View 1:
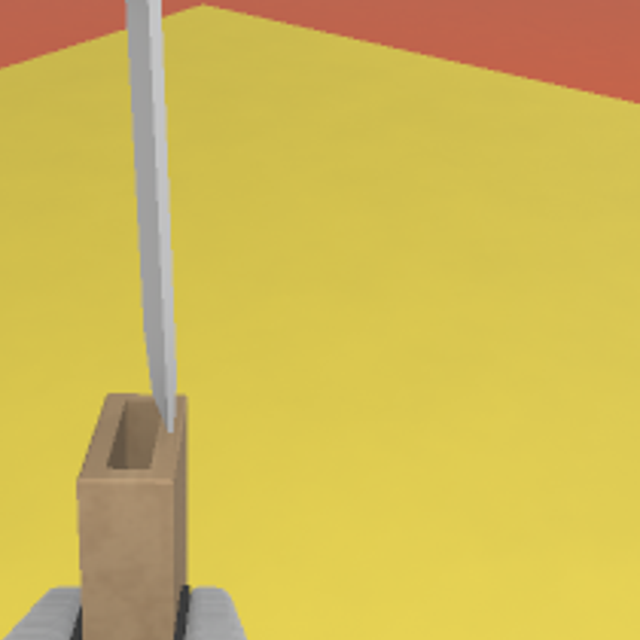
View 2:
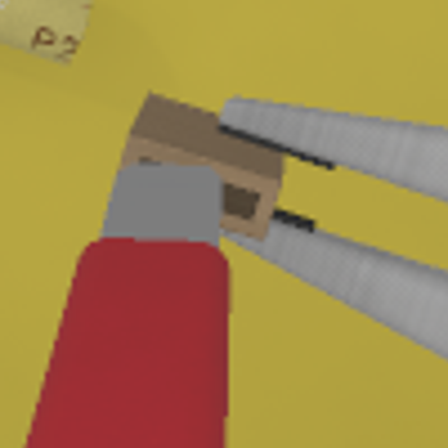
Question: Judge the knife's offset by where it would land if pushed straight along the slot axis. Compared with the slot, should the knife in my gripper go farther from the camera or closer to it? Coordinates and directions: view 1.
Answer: It should go closer to the camera.
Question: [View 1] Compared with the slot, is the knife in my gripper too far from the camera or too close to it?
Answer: It's too far from the camera.
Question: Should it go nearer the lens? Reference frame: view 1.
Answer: Yes
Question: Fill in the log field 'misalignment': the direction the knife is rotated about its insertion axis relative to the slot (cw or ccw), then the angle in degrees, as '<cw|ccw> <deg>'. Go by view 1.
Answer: ccw 14.5
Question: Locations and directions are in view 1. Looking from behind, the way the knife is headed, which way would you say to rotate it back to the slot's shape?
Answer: Clockwise.
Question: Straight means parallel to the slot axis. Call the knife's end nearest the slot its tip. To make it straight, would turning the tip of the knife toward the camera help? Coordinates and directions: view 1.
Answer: Yes
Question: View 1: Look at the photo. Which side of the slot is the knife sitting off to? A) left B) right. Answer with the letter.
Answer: B
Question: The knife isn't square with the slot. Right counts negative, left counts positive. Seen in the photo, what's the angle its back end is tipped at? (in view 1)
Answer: 2.0°
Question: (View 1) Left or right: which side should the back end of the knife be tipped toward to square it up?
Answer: Right
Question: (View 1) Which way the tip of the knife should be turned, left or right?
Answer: It should be turned to the left.
